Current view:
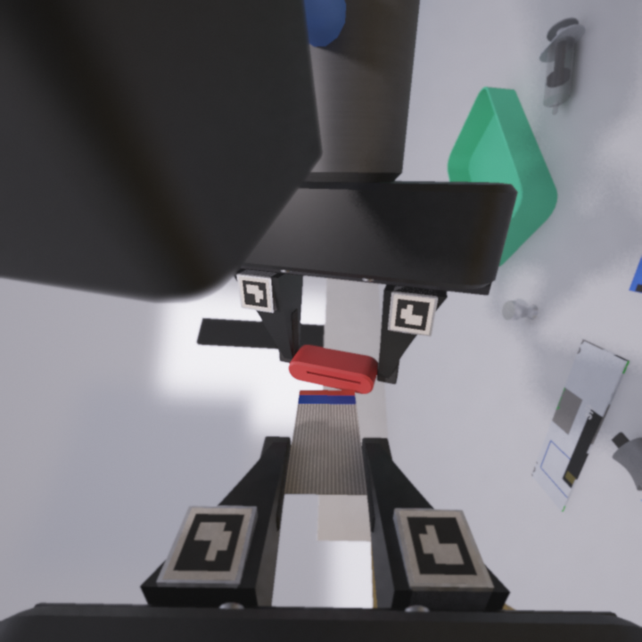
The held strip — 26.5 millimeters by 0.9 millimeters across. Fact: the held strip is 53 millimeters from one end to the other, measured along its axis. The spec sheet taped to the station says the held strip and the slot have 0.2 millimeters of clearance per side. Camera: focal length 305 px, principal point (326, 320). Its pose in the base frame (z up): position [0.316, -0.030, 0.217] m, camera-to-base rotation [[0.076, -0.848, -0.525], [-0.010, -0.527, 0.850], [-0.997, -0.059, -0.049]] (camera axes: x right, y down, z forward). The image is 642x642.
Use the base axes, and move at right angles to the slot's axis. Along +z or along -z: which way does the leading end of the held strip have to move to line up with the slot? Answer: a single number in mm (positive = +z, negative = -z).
-1.2

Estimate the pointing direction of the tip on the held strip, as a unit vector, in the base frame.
[-0.12, 0.99, -0.03]

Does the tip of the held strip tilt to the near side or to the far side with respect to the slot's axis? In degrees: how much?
Far side, 11.3°

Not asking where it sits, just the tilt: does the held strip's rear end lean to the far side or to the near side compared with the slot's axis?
Near side

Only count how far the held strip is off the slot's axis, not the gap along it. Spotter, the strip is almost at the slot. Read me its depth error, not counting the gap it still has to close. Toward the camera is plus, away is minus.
-5.0 mm

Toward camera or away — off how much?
5.0 mm away from the camera.

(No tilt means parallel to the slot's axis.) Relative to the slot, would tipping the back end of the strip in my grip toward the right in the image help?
No

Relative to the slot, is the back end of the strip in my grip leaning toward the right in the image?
Yes

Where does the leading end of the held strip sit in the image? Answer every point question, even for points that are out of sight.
(326, 390)

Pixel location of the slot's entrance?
(333, 377)

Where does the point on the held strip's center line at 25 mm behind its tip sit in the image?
(326, 429)

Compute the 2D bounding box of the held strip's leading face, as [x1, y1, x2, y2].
[299, 389, 354, 391]

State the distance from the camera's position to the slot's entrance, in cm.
14.9 cm

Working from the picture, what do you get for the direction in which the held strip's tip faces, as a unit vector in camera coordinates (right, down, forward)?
[0.01, -0.42, 0.91]

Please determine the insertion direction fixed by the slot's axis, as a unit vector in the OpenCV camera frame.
[0.32, -0.48, 0.82]

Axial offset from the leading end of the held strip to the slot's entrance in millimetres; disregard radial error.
4.4 mm

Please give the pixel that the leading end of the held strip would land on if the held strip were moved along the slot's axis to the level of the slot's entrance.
(329, 384)

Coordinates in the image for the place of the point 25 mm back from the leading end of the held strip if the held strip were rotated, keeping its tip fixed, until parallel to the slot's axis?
(307, 431)

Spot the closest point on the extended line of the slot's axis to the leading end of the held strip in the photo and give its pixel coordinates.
(330, 383)

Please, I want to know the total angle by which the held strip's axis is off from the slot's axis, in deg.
18.7°
